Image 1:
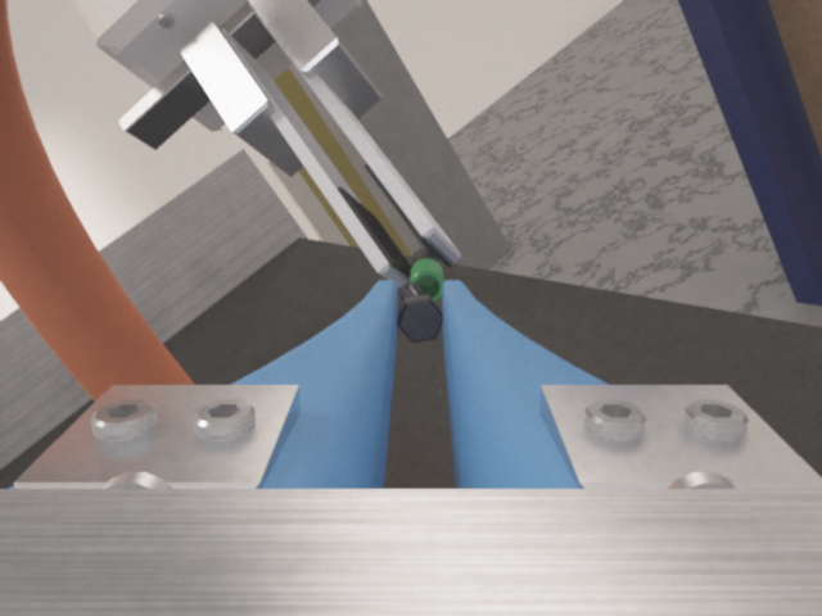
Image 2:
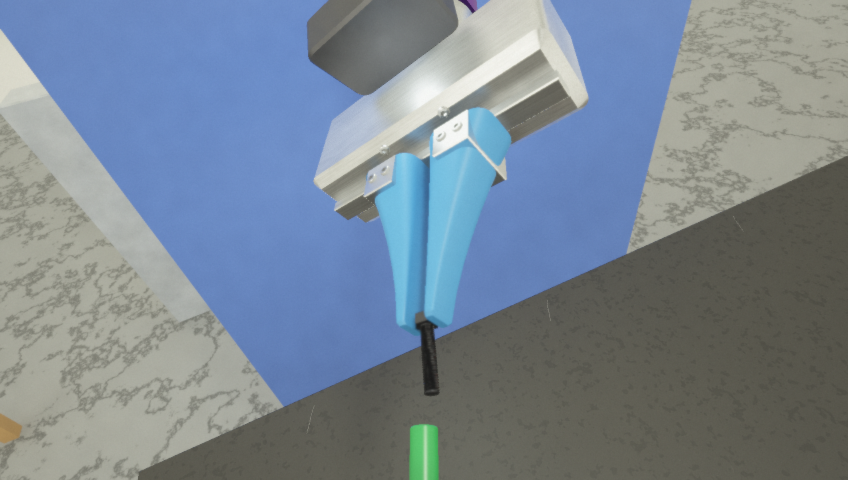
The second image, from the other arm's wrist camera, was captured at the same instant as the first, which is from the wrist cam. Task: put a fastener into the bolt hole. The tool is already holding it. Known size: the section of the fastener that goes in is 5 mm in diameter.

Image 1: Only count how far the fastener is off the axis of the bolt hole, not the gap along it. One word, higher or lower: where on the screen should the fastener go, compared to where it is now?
lower
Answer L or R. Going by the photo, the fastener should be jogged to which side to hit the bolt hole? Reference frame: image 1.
R
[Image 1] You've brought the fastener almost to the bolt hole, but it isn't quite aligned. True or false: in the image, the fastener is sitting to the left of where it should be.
True
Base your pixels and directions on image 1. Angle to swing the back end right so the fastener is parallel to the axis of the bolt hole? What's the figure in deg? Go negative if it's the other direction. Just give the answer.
-5
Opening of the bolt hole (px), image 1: (427, 287)
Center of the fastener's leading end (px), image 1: (411, 292)
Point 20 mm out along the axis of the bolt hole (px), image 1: (428, 306)
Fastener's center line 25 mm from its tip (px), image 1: (420, 318)
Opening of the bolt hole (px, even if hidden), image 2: (423, 427)
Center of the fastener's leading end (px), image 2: (431, 393)
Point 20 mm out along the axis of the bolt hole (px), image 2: (423, 362)
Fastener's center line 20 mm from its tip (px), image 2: (427, 333)
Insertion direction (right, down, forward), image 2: [0.00, 0.83, -0.56]
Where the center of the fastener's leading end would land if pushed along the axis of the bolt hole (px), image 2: (432, 425)
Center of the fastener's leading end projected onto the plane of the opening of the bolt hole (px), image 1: (411, 284)
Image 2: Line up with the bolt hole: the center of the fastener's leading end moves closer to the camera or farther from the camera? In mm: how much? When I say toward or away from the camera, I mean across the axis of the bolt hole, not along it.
Farther, 3 mm
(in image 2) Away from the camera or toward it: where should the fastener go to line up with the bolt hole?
Away from it
